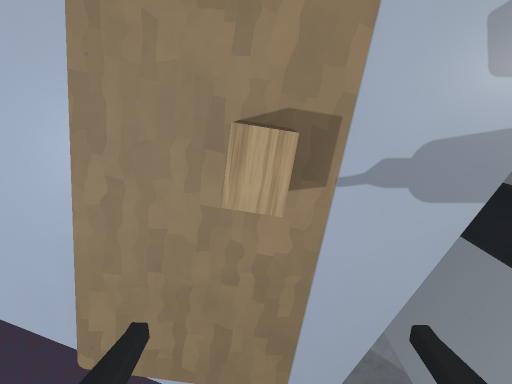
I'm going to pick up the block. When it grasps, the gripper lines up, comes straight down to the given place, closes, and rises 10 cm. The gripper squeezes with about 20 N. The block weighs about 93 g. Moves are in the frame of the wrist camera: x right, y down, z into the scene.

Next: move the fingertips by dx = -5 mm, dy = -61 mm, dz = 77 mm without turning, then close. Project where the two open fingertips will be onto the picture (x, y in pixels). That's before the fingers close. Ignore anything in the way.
(188, 173) and (333, 173)

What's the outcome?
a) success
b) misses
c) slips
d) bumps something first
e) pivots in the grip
b
